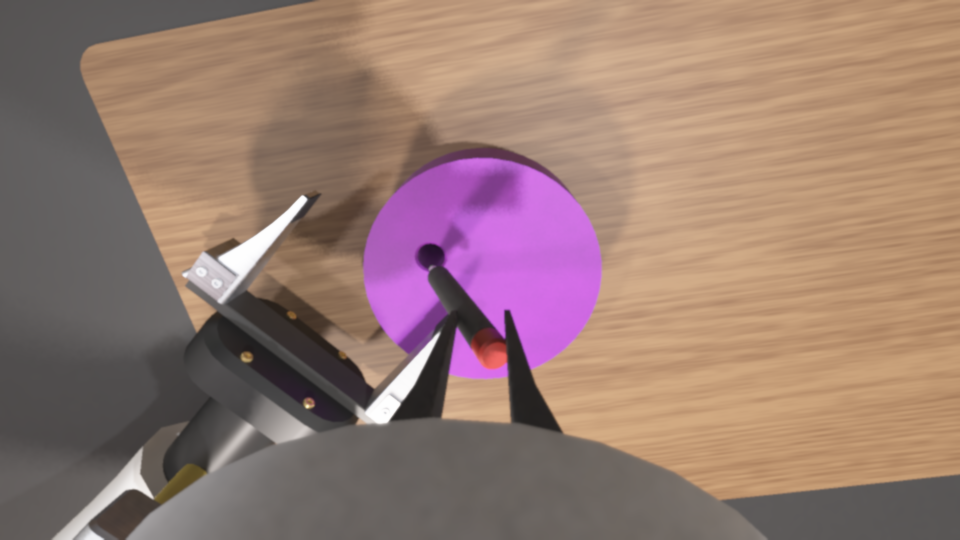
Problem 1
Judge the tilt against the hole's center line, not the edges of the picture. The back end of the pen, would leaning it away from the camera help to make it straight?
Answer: Yes
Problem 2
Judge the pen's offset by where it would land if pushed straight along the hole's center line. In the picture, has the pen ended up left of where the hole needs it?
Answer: No
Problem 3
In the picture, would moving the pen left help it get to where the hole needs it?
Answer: Yes
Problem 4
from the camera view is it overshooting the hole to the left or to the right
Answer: to the right
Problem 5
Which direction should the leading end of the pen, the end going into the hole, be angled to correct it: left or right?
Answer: right
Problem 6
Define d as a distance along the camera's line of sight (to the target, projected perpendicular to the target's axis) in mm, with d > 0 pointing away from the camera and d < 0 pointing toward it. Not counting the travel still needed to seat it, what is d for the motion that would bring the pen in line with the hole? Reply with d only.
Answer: -4.0
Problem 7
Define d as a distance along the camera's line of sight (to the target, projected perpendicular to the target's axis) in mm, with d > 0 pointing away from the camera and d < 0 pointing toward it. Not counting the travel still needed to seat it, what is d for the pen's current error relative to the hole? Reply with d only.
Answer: 4.0
